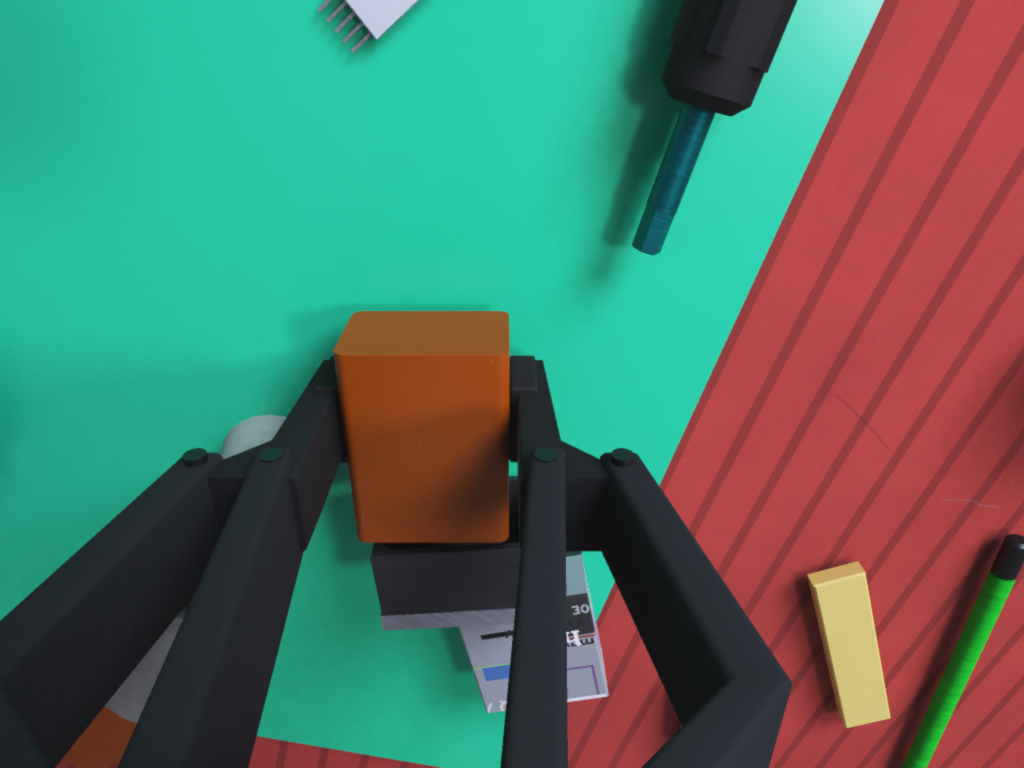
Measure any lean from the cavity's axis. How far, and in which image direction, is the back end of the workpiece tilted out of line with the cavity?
4° to the right
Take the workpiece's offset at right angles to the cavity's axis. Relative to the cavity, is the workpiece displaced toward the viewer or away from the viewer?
Toward the viewer
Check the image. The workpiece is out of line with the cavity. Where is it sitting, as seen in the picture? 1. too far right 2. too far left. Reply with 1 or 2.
2
